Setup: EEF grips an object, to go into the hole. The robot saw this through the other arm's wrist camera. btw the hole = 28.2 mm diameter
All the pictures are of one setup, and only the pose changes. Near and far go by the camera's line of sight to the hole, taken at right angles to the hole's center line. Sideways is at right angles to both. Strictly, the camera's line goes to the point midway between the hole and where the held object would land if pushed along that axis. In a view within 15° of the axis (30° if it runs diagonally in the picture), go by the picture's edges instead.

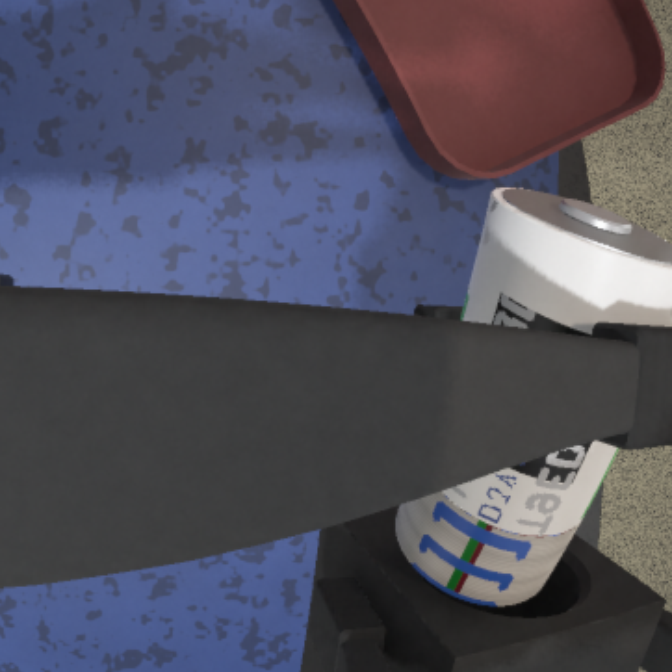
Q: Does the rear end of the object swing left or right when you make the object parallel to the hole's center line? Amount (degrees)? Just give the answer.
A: left, 12 deg

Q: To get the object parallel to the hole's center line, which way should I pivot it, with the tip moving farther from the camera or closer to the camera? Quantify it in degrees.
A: closer, 14 deg

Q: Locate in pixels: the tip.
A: [473, 542]

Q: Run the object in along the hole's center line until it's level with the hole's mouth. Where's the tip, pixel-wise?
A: [467, 570]

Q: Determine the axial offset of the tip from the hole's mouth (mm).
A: 5.1 mm

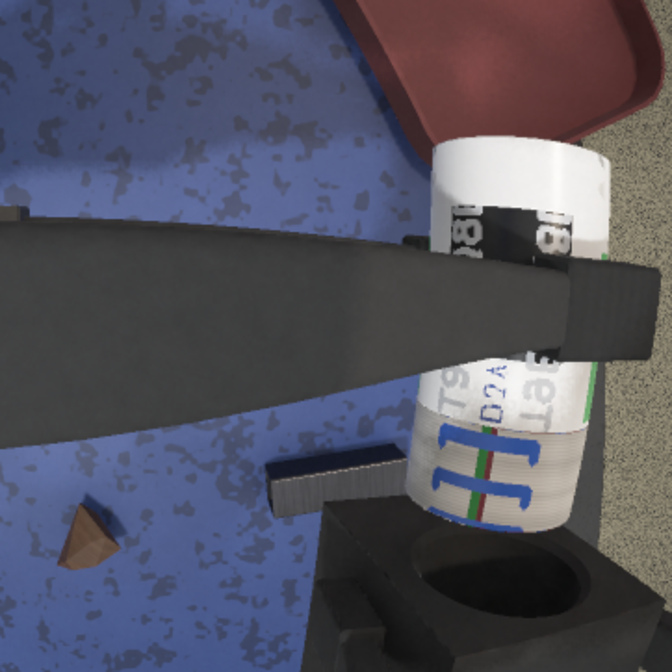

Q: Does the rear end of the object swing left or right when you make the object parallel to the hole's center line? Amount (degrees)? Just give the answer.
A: 0 deg

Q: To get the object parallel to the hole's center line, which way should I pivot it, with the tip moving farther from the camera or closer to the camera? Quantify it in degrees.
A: farther, 3 deg

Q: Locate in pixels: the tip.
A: [487, 499]

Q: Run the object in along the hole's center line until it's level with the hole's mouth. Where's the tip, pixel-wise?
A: [472, 568]

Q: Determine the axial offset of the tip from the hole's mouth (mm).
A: 11.8 mm

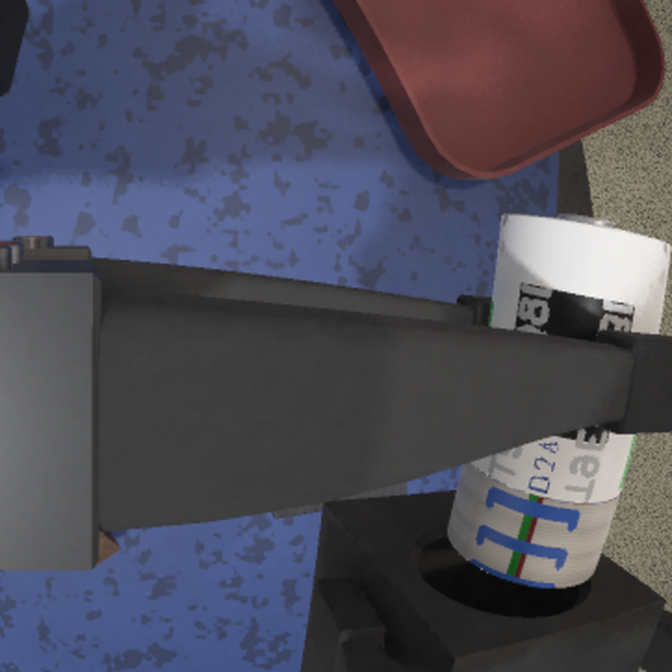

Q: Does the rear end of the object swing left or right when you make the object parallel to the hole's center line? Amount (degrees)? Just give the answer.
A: left, 3 deg

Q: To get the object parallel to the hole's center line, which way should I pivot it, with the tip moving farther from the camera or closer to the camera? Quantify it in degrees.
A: 0 deg

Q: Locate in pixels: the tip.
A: [521, 546]

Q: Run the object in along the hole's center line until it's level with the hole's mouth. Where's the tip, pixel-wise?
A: [518, 562]

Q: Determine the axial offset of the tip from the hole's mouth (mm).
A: 2.8 mm

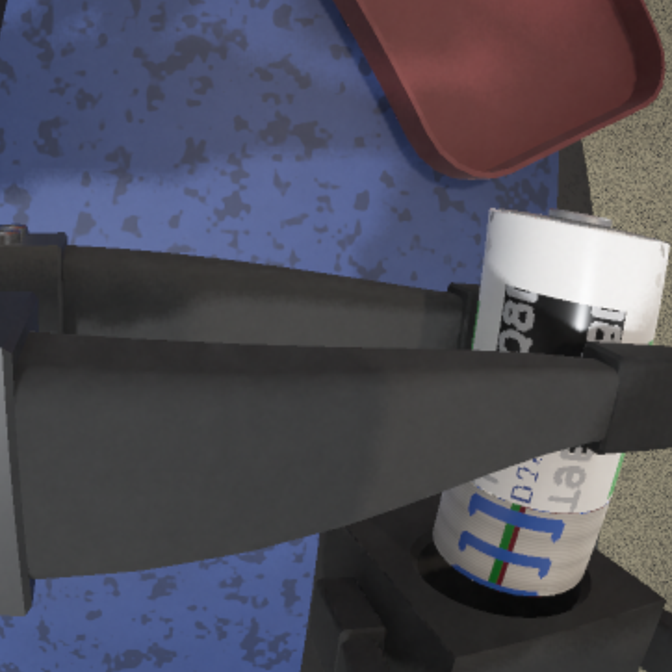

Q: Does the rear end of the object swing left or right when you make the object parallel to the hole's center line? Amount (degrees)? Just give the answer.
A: left, 4 deg

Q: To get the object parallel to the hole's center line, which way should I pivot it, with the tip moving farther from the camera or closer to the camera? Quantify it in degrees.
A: closer, 4 deg

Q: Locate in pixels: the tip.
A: [509, 548]

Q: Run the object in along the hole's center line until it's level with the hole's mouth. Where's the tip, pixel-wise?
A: [504, 566]

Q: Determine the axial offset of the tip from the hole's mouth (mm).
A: 3.2 mm

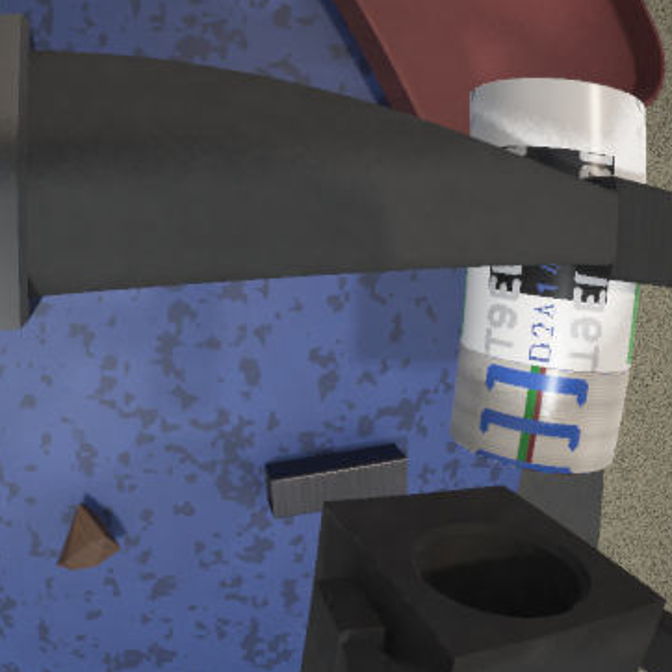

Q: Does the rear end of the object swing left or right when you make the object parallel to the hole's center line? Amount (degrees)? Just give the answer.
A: 0 deg

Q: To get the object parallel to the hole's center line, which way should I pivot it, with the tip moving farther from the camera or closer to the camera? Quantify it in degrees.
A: 0 deg

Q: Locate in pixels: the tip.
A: [531, 443]

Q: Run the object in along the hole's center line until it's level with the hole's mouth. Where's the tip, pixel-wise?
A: [505, 565]

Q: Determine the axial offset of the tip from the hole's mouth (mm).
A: 20.5 mm

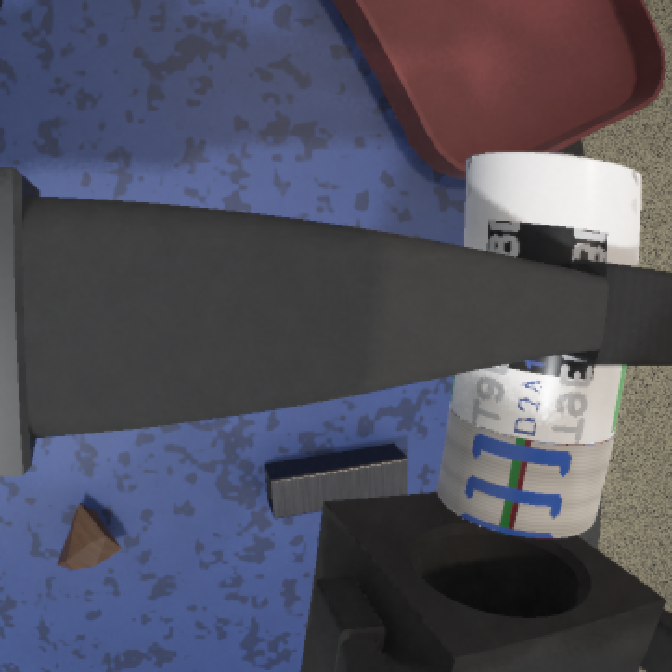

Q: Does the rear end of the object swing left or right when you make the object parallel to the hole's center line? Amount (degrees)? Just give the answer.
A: 0 deg

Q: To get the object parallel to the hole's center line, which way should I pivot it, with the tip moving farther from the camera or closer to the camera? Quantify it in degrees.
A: 0 deg

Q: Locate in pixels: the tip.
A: [516, 502]

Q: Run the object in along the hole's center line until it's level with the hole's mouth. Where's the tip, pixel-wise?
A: [502, 564]

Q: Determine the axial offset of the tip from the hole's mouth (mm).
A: 10.8 mm

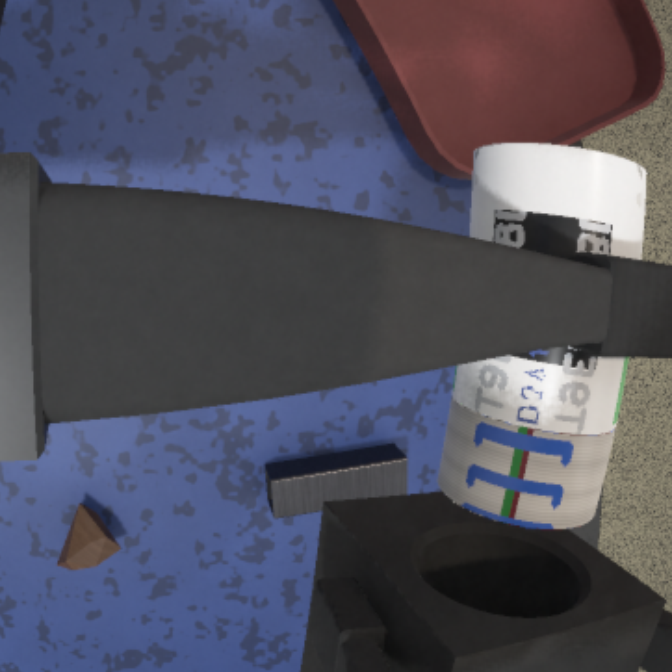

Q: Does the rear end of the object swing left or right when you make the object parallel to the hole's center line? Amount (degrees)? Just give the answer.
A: left, 1 deg

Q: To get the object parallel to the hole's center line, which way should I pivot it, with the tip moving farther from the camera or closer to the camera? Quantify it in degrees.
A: farther, 1 deg

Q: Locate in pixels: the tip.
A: [516, 495]

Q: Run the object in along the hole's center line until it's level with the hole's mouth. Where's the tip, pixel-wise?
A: [500, 563]

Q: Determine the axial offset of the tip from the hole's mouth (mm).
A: 12.0 mm
